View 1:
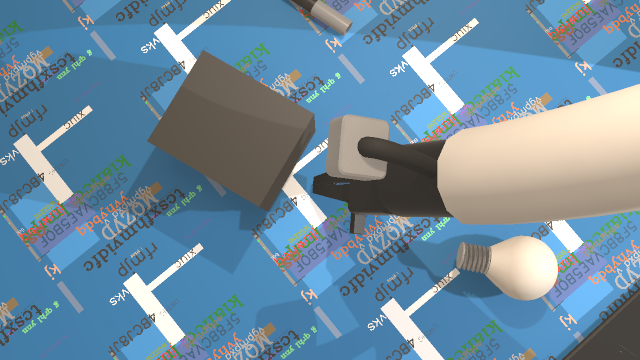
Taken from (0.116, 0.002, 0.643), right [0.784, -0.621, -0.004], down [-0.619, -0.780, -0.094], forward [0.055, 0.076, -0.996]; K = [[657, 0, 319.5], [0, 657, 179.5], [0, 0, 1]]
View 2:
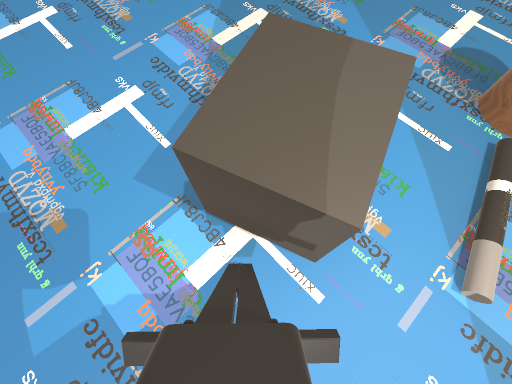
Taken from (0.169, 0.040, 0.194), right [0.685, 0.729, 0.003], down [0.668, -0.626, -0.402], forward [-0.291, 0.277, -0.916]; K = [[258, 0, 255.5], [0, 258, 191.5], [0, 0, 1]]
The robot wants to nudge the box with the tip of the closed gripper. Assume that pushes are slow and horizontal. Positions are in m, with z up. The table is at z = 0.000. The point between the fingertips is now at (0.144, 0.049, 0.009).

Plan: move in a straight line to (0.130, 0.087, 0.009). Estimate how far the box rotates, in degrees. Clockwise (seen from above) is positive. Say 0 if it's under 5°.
0

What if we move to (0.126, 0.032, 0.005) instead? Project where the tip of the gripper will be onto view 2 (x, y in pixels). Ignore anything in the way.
(204, 265)
